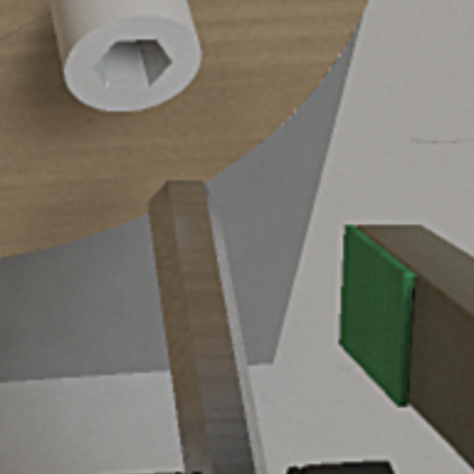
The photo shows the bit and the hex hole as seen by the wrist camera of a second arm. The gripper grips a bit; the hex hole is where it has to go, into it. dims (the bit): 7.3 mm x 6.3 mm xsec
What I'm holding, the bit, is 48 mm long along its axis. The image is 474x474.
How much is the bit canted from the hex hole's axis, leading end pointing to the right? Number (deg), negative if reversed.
3

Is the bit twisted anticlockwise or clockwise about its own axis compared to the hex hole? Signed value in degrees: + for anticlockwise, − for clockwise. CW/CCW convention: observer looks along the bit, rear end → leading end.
-1

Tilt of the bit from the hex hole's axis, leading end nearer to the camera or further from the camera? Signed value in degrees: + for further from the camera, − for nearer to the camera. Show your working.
If it were straight, the bit would be seen about 52° from end-on
It's seen about 43° from end-on
Its rear end leans 52 - 43 = 9° nearer to the camera, so its leading end points further from the camera
So: 9

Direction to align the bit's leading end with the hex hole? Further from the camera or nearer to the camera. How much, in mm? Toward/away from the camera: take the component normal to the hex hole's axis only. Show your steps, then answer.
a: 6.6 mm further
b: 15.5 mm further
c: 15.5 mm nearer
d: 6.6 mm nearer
Leading end at [181, 200], hex hole at [132, 64]
Gap along the axis ≈ 5.9 mm
Pushed straight in, it lands at [170, 157]
Its miss has a component of 99.2 px further from the camera
Scale that way ≈ 6.41 px/mm
Offset = 99.2 / 6.41 = 15.5 mm
So: c
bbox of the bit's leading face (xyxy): [152, 180, 210, 219]
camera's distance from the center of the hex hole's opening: 17.7 cm
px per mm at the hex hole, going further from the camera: 6.8
